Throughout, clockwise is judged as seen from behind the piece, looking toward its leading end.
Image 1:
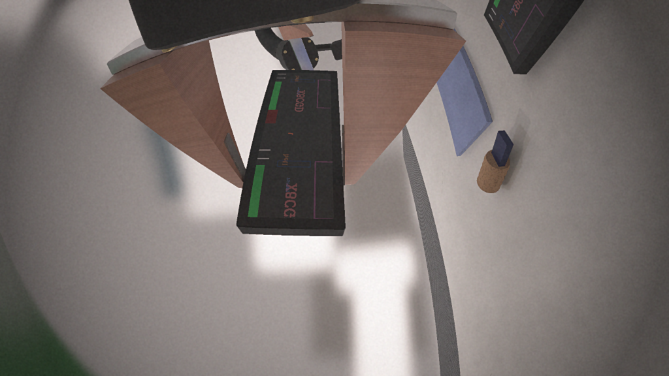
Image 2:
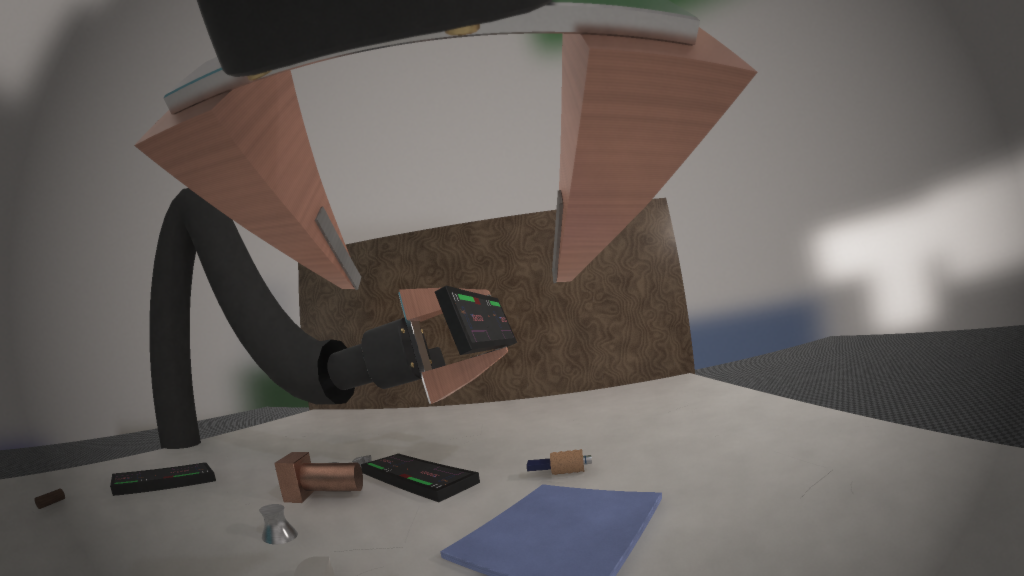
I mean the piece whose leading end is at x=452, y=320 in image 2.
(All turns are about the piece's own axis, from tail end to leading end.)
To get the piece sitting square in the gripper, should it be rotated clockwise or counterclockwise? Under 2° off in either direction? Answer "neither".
Counterclockwise
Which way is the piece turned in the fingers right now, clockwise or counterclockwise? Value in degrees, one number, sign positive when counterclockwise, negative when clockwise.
-7
